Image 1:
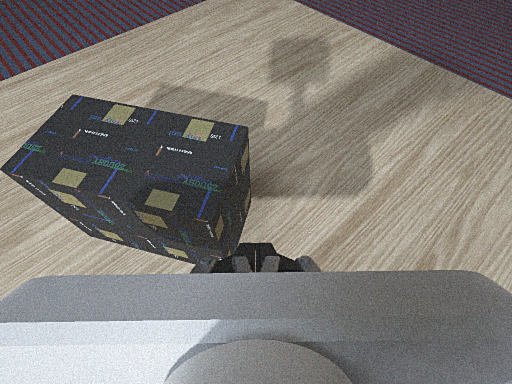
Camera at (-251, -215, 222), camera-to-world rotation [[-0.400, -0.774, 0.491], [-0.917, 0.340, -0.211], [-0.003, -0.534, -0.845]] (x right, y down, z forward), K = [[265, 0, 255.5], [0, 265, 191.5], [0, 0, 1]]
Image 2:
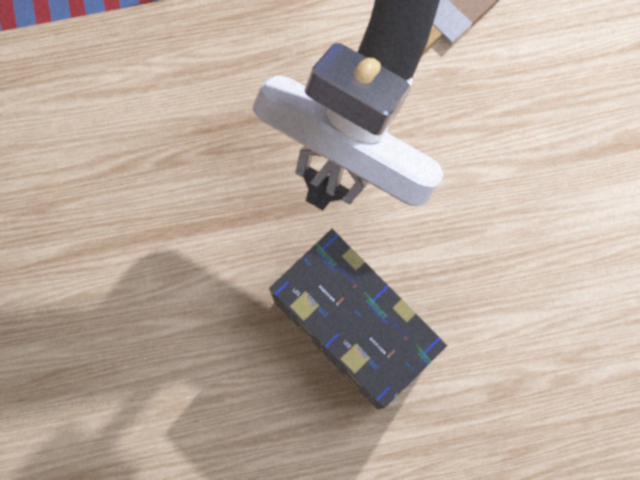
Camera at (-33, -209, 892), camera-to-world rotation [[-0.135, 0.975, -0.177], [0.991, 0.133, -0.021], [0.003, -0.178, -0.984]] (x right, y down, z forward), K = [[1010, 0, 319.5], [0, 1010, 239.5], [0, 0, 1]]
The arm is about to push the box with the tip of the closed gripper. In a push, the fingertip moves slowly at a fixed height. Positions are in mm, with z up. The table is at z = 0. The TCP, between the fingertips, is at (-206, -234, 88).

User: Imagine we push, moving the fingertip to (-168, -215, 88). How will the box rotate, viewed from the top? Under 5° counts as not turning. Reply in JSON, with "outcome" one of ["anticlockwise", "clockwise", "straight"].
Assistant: {"outcome": "straight"}

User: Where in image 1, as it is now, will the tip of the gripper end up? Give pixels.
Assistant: (199, 205)

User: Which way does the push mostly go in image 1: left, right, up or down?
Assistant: left

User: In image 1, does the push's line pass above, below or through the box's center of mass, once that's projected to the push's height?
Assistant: Through it

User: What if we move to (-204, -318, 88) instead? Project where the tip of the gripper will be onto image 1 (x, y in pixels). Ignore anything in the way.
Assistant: (384, 192)

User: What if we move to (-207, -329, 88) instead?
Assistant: (402, 190)
